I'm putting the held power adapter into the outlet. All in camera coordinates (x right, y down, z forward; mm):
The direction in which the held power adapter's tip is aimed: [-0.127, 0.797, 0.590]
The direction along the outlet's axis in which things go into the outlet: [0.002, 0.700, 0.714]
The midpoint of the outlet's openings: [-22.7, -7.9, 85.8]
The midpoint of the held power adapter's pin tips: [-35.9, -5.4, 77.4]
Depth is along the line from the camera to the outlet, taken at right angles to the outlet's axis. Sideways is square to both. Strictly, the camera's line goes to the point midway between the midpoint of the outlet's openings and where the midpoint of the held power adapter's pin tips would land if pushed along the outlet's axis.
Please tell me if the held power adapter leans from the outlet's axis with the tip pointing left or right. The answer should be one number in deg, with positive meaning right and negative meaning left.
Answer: -10.5
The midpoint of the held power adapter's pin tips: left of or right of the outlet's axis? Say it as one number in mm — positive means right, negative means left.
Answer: -15.2
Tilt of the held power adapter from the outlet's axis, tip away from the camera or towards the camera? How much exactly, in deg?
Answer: Towards, 5.0 deg
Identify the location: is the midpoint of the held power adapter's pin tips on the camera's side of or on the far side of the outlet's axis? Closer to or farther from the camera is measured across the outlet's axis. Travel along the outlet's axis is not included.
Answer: Camera's side
